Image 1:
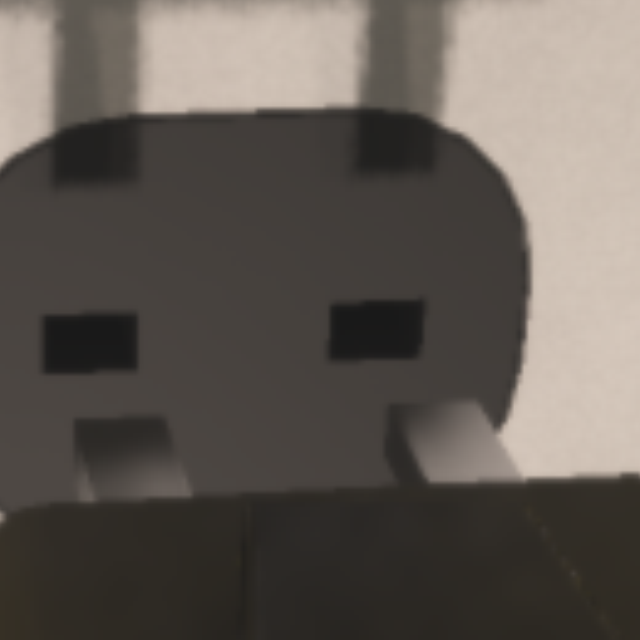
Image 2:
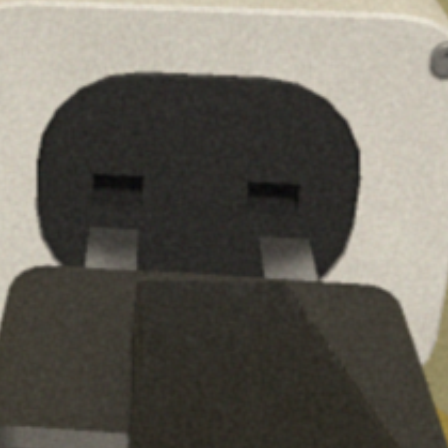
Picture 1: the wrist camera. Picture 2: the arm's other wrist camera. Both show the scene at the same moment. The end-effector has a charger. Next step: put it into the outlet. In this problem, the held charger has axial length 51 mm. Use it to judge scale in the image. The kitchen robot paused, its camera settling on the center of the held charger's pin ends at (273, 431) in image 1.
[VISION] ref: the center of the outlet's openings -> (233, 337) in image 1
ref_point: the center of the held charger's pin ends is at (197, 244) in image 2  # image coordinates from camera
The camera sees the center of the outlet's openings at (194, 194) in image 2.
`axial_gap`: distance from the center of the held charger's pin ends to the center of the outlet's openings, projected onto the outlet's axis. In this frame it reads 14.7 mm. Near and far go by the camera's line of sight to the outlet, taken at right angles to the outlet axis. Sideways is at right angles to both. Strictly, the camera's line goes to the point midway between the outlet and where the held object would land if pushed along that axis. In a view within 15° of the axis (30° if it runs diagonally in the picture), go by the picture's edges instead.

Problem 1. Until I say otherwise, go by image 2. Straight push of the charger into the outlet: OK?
Yes. It's lined up and straight, so slide it straight in.
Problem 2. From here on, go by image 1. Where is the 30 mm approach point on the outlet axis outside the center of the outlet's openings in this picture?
(323, 547)
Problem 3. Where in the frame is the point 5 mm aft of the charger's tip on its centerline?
(288, 467)
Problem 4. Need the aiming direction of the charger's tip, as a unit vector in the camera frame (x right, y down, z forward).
[-0.10, -0.43, 0.90]
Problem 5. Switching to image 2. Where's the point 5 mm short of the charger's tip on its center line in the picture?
(197, 263)
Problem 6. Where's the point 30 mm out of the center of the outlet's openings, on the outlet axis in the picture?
(199, 306)
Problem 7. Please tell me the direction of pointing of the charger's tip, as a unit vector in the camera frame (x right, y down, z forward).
[0.11, -0.43, 0.90]
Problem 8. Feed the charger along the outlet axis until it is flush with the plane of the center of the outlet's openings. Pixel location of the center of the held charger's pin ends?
(194, 194)
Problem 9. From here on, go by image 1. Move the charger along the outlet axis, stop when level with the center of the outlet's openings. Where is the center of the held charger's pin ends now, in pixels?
(233, 337)
